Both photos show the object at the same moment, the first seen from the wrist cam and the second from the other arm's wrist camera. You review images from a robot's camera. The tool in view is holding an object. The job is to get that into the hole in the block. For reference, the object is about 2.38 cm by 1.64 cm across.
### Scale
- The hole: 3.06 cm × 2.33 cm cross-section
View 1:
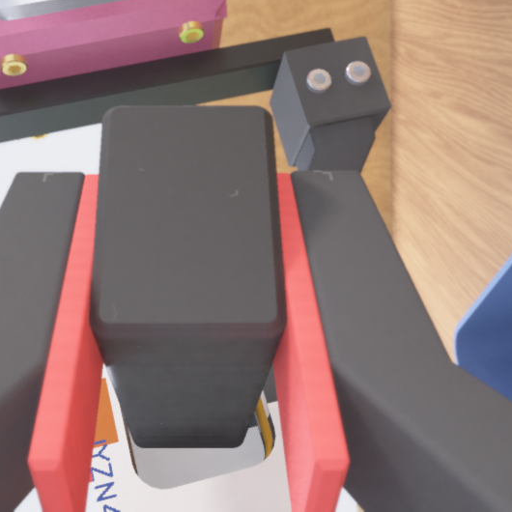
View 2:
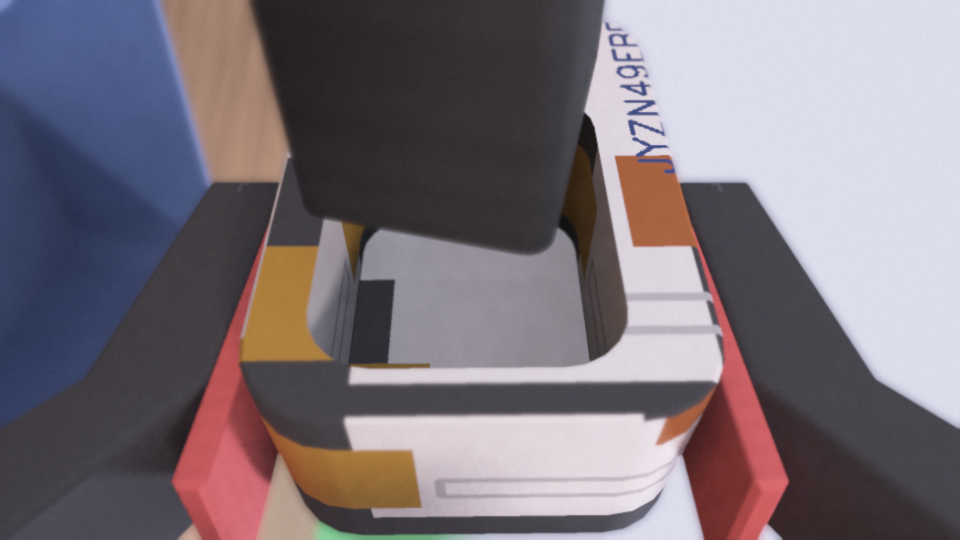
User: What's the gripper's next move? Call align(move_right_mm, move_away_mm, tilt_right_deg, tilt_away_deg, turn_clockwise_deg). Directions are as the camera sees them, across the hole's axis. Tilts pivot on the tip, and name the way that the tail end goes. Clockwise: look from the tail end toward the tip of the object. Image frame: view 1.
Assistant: align(-0.1, 0.2, 0, 0, -14)
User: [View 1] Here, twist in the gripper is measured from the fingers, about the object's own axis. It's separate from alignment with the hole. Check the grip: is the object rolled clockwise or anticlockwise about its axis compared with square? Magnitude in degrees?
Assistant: 0 degrees
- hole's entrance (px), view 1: (187, 383)
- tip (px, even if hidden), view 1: (188, 370)
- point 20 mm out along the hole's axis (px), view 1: (187, 344)
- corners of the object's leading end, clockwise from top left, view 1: (143, 304), (233, 304), (237, 442), (139, 442)
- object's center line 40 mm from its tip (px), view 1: (187, 255)
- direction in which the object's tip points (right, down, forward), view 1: [0.01, 0.45, 0.89]
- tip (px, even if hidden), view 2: (466, 129)
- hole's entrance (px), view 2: (467, 208)
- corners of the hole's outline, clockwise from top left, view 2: (346, 96), (588, 94), (638, 366), (296, 369)
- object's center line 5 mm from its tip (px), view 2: (465, 70)
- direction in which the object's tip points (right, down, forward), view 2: [0.00, 0.64, 0.77]
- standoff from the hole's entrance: 8.0 mm
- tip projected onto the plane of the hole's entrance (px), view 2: (467, 206)
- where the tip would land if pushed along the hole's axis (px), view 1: (188, 384)
